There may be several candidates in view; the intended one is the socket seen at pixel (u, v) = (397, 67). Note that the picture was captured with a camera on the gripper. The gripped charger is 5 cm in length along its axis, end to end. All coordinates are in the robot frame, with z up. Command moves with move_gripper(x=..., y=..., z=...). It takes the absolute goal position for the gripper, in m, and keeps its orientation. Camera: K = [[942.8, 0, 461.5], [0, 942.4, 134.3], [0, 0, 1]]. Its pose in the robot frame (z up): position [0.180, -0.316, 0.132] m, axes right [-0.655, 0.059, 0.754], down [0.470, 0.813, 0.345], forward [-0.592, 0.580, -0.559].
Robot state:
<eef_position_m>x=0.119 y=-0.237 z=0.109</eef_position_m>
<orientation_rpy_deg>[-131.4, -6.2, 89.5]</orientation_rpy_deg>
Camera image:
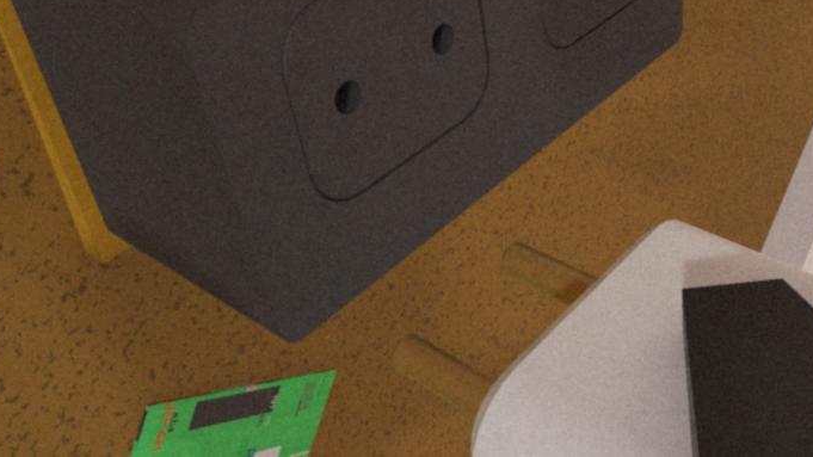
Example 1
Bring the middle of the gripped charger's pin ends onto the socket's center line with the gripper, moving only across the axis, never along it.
move_gripper(x=0.098, y=-0.251, z=0.107)
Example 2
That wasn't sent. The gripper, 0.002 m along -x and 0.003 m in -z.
move_gripper(x=0.117, y=-0.237, z=0.106)
